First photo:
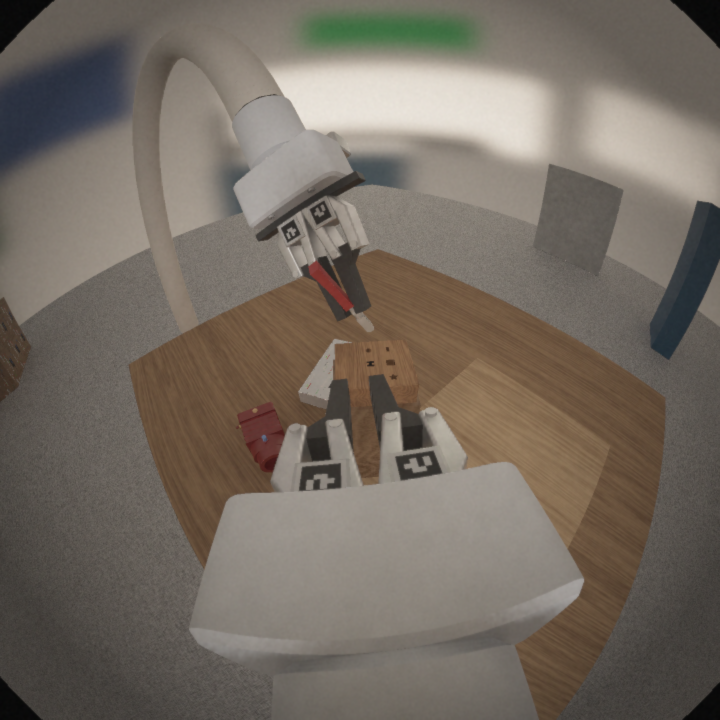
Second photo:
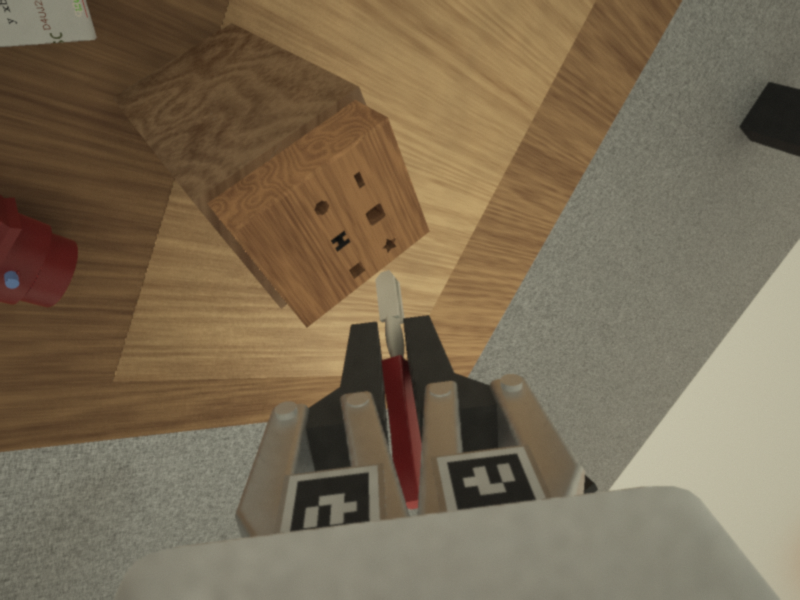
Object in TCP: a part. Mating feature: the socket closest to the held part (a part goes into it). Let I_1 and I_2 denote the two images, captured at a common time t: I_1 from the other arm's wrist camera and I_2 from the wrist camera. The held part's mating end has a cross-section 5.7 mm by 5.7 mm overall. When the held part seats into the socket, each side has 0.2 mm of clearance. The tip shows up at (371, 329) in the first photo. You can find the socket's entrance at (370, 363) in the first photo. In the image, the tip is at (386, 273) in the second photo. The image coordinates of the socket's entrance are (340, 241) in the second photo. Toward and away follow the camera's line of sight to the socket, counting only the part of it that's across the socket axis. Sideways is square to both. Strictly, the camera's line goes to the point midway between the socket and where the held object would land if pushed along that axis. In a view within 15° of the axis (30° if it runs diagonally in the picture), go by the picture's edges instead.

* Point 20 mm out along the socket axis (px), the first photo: (370, 343)
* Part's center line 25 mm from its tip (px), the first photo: (352, 309)
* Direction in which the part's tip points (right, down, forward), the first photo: [0.53, 0.47, 0.70]
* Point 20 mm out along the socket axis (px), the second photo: (371, 268)
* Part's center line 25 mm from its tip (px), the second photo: (395, 346)
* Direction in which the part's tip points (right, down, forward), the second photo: [-0.11, -0.85, 0.51]
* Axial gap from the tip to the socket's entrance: 29.9 mm
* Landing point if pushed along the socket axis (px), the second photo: (338, 231)
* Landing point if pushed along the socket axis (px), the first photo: (371, 360)
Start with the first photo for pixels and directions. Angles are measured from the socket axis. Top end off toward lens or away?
toward
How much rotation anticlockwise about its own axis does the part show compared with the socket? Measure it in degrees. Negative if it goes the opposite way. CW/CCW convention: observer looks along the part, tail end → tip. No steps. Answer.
8.3
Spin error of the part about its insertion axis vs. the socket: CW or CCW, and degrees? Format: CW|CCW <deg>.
CCW 8.3
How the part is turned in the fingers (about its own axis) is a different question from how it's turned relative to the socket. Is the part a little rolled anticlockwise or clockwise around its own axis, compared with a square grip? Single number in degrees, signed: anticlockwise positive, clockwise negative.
19.9
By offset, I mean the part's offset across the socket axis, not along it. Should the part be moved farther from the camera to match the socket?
No
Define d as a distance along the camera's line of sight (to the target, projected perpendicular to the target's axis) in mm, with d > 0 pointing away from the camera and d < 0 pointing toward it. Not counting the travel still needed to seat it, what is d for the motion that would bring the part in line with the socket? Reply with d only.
-4.3
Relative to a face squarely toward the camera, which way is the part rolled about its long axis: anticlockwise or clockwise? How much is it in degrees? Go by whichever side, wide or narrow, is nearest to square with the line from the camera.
Hard to tell from this view: somewhere between 32.0° clockwise and 16.0° anticlockwise. A closer look or another angle would help.
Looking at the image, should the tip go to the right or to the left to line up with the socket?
Left
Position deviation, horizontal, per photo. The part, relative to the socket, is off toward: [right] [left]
Right
